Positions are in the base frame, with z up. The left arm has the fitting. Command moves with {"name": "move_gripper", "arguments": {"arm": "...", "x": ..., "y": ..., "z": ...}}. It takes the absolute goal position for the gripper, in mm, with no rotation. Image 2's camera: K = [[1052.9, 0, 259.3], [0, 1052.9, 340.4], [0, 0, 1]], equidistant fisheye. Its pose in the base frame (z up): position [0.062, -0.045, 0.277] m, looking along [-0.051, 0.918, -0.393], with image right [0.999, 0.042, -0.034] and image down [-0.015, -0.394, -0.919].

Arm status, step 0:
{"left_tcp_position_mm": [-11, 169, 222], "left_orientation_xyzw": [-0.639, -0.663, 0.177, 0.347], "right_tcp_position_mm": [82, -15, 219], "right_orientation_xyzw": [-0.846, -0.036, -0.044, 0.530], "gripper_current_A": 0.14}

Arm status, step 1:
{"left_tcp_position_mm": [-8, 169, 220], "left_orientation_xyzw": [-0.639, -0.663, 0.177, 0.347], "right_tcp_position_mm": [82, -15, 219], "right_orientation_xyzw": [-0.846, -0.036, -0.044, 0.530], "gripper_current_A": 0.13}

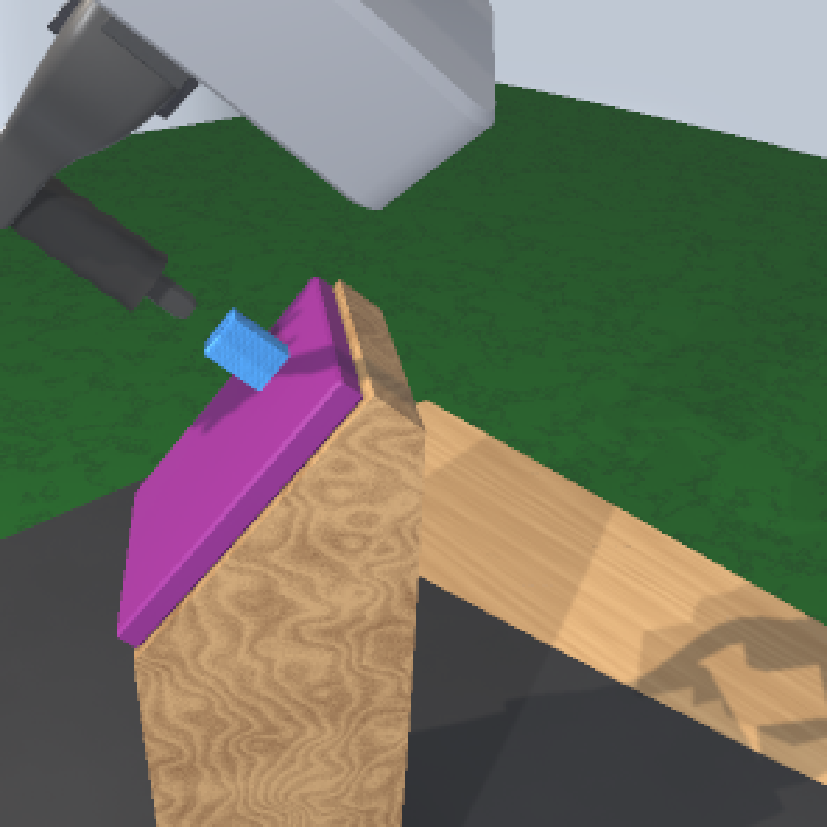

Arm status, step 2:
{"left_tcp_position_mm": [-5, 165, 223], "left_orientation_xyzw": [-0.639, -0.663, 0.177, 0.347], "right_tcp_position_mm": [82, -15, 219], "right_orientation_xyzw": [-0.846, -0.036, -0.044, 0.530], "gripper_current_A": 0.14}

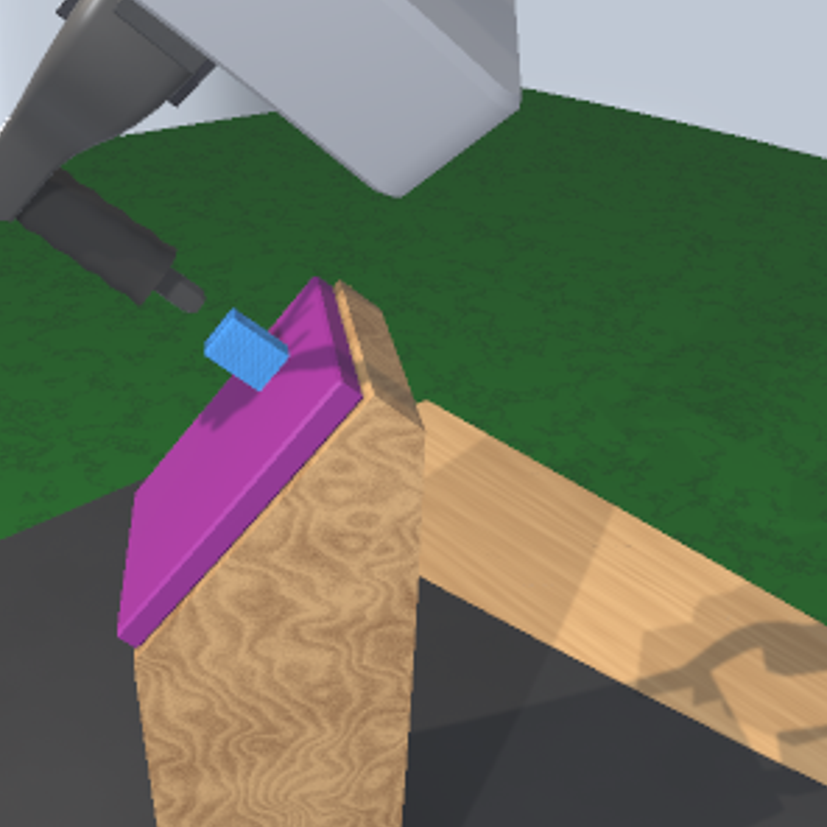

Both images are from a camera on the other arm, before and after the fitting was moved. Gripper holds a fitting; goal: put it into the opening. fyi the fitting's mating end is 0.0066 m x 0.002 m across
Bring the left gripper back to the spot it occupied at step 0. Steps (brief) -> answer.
Now at [-5, 165, 223]
Move by [-6, 4, -1]
x: -5 - 6 = -11
y: 165 + 4 = 169
z: 223 - 1 = 222
=> {"name": "move_gripper", "arguments": {"arm": "left", "x": -11, "y": 169, "z": 222}}
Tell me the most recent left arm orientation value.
[-0.639, -0.663, 0.177, 0.347]
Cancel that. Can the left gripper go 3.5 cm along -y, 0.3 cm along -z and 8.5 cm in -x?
{"name": "move_gripper", "arguments": {"arm": "left", "x": -90, "y": 130, "z": 220}}
